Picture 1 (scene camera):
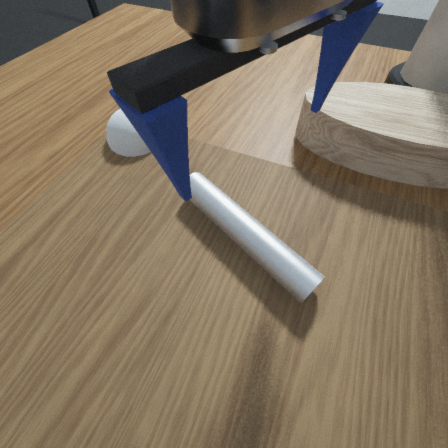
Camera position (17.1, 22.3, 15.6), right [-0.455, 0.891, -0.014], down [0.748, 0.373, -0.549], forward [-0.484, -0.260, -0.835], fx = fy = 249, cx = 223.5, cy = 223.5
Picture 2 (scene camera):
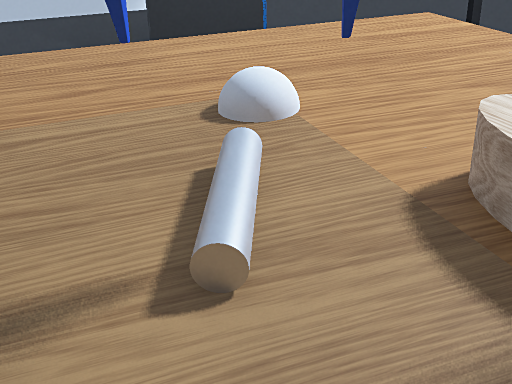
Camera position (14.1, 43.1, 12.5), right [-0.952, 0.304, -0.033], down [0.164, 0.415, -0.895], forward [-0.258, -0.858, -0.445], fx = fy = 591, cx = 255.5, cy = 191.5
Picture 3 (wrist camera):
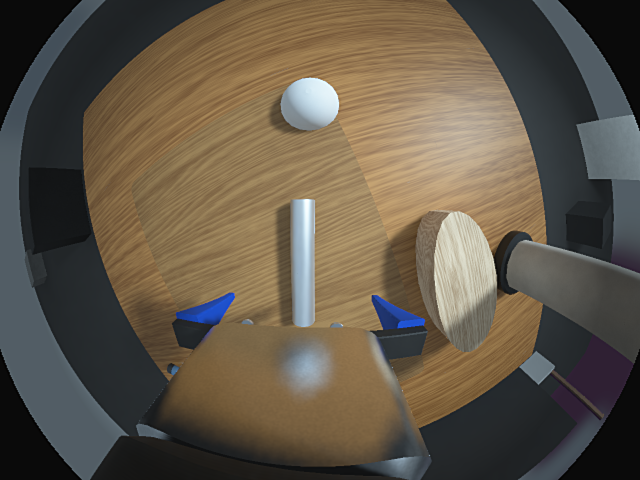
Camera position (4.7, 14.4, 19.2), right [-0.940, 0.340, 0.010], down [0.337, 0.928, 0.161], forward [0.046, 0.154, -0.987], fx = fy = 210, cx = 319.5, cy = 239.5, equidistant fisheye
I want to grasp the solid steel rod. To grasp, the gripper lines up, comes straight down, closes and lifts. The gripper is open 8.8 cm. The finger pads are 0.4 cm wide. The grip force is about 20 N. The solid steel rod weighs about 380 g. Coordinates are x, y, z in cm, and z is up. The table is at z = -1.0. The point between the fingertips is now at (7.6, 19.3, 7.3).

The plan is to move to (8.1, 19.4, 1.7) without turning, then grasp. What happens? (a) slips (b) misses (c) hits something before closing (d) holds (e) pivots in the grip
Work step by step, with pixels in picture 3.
Open fingertips: (252, 272) and (350, 273)
Their height above the table: 2.7 cm
Way in: clear.
Between the pads: nothing. They close 0.4 cm short of it.
Answer: b
